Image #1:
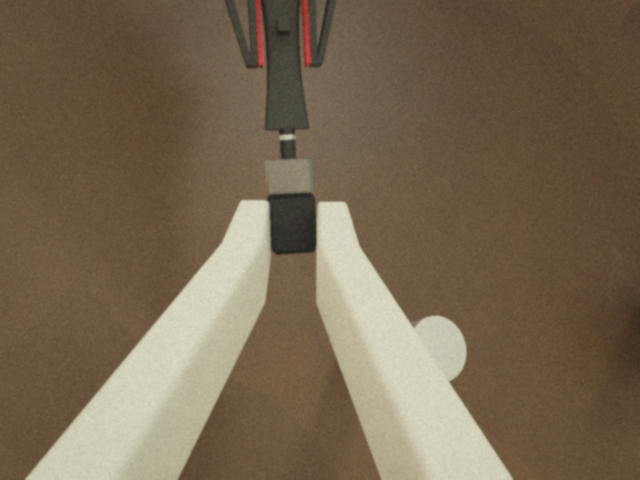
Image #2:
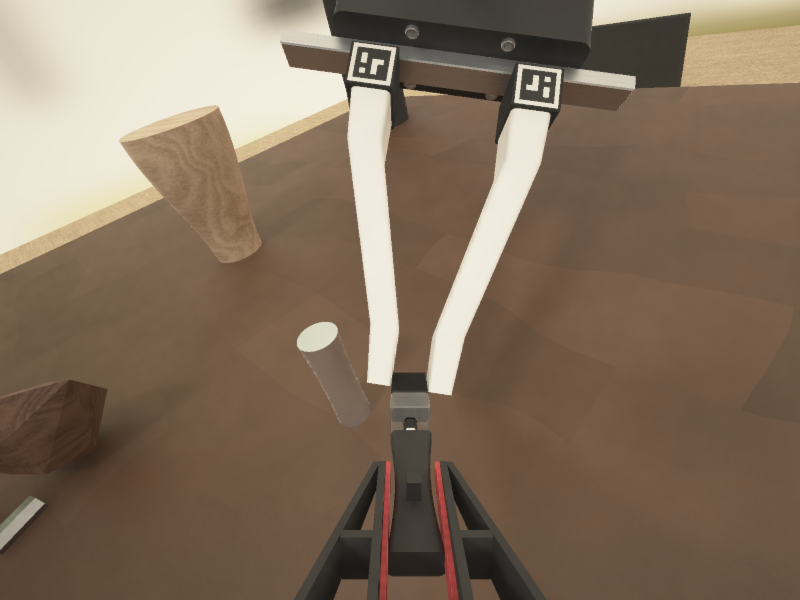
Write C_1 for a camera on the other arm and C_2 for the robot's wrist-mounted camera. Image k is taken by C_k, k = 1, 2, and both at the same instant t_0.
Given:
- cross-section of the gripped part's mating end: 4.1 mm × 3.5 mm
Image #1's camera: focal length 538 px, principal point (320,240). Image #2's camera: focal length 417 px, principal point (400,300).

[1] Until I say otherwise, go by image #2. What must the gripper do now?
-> It's lined up and straight, so guide it straight in.
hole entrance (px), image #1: (288,159)
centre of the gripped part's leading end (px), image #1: (288,158)
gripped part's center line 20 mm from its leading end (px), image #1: (284,78)
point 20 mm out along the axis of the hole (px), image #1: (284,79)
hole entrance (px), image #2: (410,423)
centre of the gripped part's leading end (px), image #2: (410,423)
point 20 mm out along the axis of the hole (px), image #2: (412,468)
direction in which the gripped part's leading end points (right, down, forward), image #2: [0.00, -0.27, 0.96]
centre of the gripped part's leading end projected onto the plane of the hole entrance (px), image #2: (410,423)
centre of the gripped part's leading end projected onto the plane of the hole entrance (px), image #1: (288,159)
